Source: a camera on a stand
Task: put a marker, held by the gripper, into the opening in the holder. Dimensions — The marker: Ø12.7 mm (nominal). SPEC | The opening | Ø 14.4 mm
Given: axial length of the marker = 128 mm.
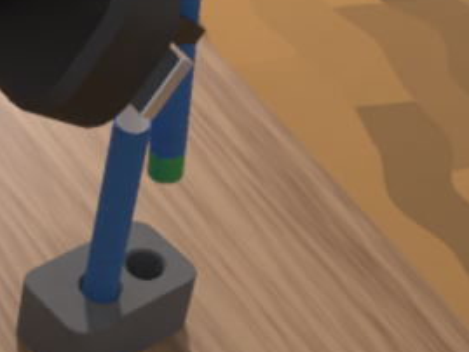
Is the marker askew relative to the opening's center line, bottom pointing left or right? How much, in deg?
Right, 5.1°
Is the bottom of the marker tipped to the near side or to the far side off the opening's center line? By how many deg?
Far side, 1.9°
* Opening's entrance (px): [144, 264]
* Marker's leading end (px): [165, 173]
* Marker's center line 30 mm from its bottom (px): [170, 108]
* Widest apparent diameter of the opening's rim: 40 px
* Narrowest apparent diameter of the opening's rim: 28 px
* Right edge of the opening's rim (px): [164, 268]
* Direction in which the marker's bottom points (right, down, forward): [0.04, 0.74, 0.67]
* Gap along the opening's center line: 45.0 mm
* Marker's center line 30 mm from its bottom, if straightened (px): [179, 108]
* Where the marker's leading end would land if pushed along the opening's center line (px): [145, 263]
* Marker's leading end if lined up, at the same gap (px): [164, 173]
